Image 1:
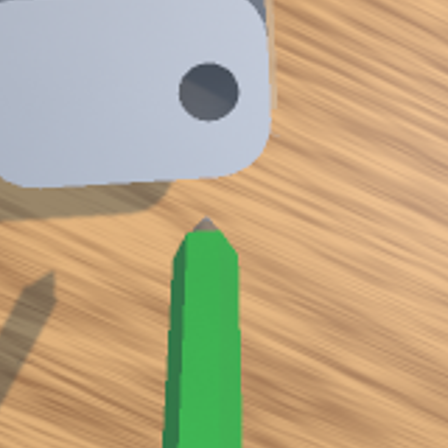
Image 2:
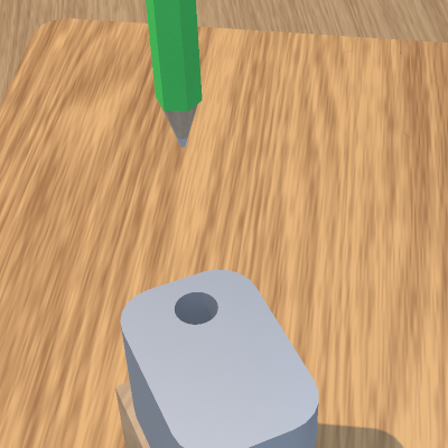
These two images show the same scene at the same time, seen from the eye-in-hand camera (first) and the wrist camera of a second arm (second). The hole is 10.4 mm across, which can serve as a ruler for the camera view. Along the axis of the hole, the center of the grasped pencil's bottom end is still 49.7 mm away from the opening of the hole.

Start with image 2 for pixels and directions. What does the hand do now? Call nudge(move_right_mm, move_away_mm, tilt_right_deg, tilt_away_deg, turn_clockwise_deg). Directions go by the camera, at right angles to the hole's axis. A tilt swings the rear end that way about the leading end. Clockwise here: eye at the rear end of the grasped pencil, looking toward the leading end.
nudge(0.3, 0.1, 0, 0, 0)
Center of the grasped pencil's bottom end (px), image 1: (206, 219)
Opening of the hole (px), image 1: (208, 92)
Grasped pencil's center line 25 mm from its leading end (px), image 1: (204, 303)
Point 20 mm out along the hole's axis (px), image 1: (207, 139)
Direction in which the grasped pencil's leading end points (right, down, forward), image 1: [0.03, -0.58, 0.81]
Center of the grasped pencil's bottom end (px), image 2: (182, 146)
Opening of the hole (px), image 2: (196, 308)
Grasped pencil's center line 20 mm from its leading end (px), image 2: (176, 63)
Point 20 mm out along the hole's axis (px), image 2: (191, 249)
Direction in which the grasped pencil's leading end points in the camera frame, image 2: [-0.03, 0.69, 0.72]
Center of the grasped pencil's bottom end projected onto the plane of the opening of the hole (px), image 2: (195, 308)
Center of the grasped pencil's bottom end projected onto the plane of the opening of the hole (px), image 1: (208, 90)
